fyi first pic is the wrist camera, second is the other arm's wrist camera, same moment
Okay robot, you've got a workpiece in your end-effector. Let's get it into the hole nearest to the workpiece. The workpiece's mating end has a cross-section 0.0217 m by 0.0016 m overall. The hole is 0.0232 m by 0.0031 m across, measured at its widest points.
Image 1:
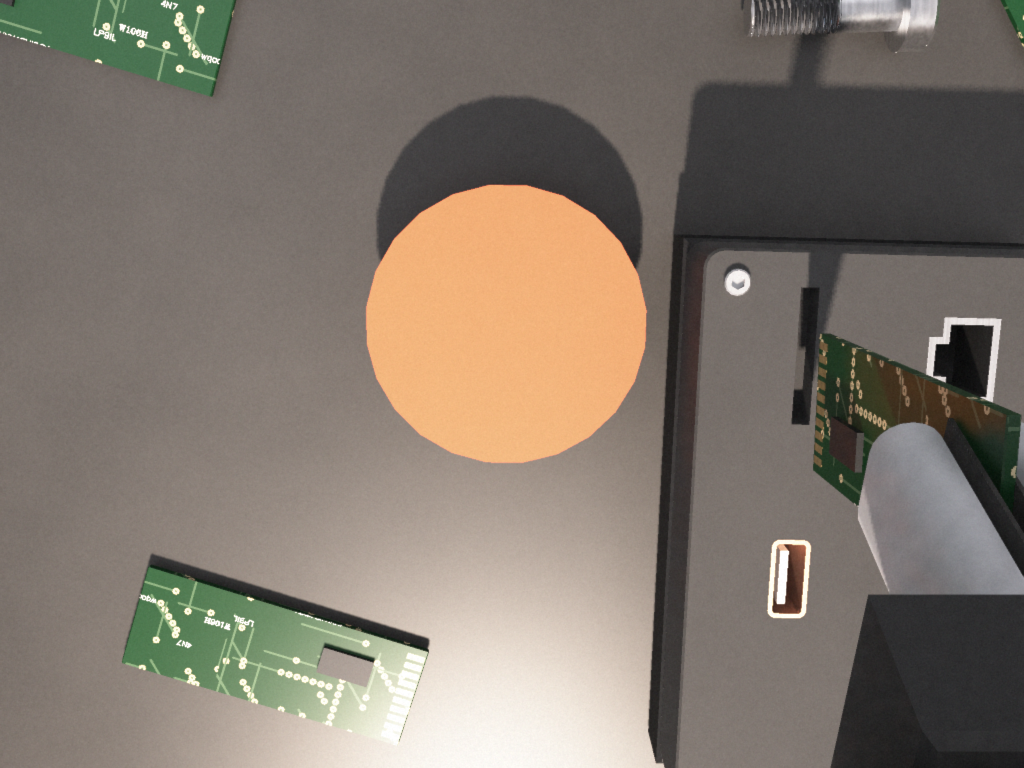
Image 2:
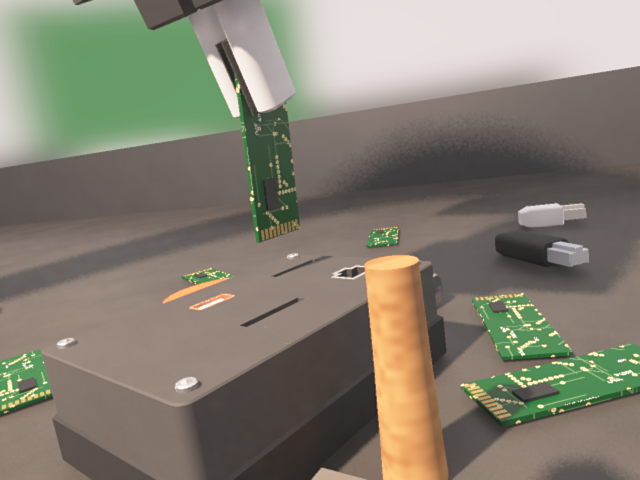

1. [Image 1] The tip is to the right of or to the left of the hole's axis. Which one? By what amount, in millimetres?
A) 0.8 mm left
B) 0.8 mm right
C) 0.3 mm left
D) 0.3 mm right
A
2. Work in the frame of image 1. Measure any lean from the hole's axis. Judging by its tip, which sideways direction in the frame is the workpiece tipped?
Left
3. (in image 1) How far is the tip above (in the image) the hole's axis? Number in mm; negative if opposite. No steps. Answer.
-5.0
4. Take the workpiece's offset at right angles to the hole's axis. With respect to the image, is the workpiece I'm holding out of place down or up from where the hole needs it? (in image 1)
down
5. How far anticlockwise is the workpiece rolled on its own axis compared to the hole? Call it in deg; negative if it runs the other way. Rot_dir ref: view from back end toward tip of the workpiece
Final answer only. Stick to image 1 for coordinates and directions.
1
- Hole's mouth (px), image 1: (805, 356)
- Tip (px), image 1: (821, 402)
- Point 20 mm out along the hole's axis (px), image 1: (839, 377)
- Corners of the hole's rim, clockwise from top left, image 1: (801, 287), (819, 287), (809, 424), (791, 424)
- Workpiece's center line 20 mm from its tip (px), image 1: (867, 431)
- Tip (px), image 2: (279, 235)
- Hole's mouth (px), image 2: (295, 267)
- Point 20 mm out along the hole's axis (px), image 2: (287, 214)
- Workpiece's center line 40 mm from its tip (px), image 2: (265, 121)
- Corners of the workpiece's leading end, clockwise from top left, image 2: (256, 242), (296, 228), (300, 228), (259, 243)
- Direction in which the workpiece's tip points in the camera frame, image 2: [0.10, 0.97, 0.23]
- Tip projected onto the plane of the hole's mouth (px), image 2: (284, 271)
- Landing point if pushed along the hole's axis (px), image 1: (799, 386)
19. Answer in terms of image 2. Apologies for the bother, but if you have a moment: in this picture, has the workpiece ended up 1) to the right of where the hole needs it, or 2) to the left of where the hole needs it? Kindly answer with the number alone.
2
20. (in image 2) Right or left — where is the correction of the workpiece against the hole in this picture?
Right
